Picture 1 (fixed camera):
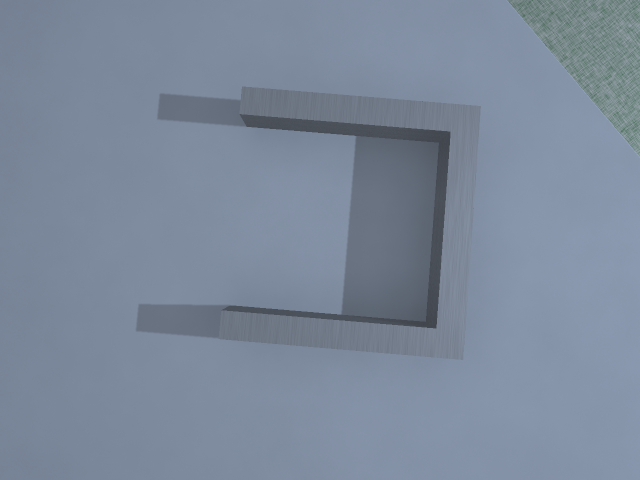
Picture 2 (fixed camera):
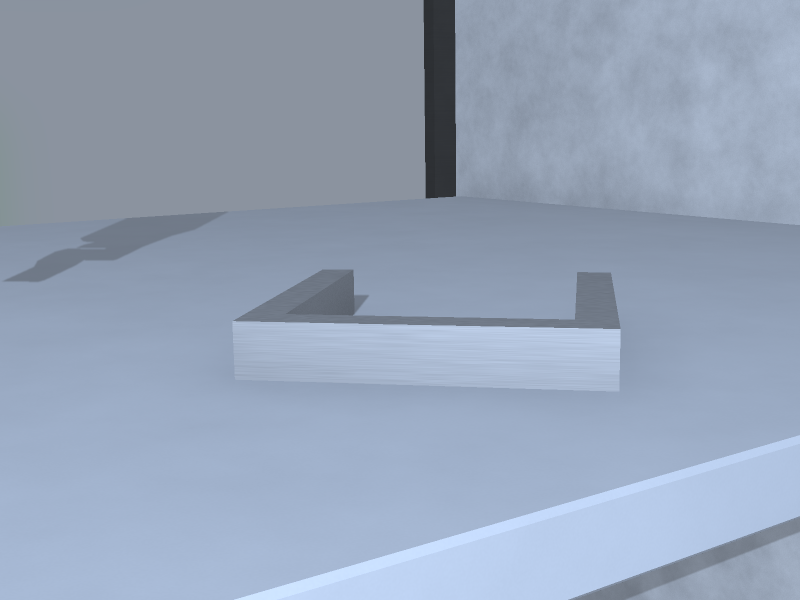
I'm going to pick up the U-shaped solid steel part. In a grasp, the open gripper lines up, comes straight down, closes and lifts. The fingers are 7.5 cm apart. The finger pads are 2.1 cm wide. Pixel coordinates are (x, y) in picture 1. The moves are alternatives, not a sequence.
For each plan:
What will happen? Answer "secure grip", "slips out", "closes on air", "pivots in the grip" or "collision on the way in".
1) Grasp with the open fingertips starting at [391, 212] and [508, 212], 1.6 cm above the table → slips out
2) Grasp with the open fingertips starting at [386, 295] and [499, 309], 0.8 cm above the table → pivots in the grip
